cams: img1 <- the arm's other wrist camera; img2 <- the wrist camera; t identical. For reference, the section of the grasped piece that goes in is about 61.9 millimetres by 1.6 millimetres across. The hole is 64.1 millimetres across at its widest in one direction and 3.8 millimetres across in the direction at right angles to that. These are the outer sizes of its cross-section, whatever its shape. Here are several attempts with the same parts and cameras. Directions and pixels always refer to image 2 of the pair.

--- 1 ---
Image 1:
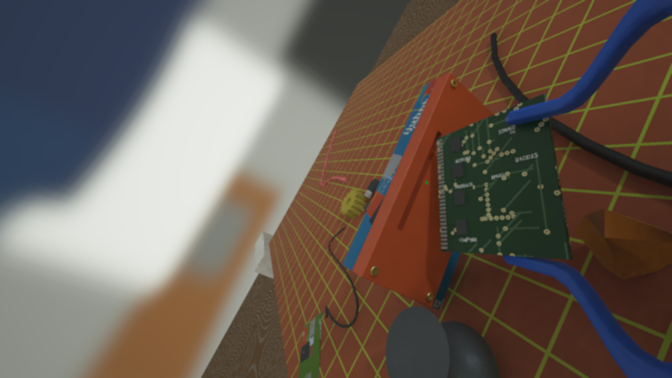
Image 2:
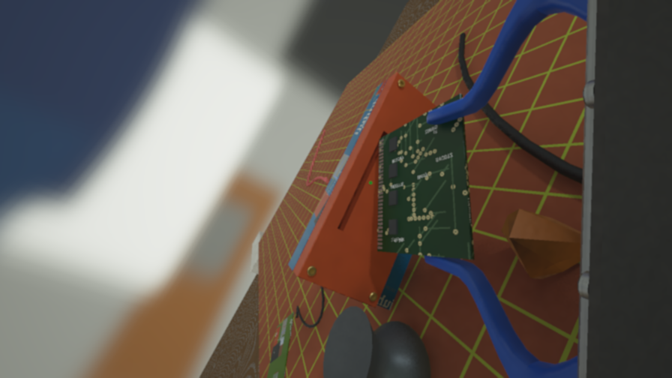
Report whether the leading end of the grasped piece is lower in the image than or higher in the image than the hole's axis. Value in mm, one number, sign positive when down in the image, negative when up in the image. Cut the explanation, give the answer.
8.0
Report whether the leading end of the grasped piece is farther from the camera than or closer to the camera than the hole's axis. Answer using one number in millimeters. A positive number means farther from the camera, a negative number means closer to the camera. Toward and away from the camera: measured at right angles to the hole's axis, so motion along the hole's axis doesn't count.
3.3
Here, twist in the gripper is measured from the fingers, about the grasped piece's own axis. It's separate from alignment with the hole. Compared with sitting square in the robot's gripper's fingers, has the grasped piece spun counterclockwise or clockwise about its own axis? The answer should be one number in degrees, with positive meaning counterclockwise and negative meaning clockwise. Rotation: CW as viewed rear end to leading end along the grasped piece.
-9
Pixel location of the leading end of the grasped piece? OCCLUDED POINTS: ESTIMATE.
(379, 192)
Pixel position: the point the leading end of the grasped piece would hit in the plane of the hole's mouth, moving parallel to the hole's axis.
(369, 192)
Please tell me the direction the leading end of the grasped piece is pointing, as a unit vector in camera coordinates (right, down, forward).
[-0.48, 0.17, 0.86]

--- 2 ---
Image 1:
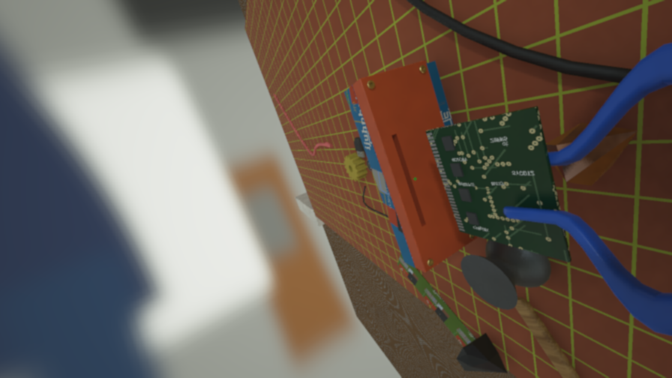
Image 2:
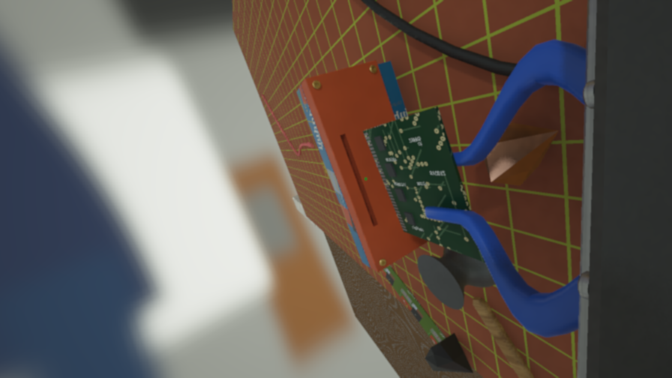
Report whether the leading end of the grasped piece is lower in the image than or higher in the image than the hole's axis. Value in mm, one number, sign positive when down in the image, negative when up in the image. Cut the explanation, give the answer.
1.1
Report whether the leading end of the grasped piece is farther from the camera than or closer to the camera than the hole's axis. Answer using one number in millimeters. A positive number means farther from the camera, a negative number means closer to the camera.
2.6
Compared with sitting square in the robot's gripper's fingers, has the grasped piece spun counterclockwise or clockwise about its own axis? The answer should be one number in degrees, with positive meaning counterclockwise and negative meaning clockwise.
28
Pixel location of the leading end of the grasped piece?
(385, 183)
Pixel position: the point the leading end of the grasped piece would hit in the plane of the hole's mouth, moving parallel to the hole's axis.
(363, 183)
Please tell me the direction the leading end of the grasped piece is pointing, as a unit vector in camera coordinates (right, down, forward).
[-0.37, -0.07, 0.92]
